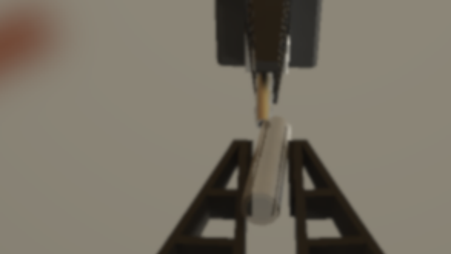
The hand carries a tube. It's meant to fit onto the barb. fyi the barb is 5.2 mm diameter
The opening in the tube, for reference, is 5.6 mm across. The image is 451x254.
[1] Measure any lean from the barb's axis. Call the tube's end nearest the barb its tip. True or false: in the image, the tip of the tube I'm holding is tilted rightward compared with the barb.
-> True
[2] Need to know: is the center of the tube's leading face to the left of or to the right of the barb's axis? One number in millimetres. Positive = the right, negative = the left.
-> 3.3
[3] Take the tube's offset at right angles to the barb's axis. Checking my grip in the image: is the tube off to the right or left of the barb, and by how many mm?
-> Right, 3.3 mm
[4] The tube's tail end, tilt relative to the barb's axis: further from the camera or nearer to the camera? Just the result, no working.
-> nearer
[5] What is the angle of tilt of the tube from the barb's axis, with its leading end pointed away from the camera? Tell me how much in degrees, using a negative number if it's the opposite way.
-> 23
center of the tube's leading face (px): (276, 129)
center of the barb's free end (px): (263, 124)
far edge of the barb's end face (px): (263, 129)
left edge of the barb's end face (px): (255, 124)
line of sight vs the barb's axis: 46°
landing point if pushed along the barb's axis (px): (276, 125)
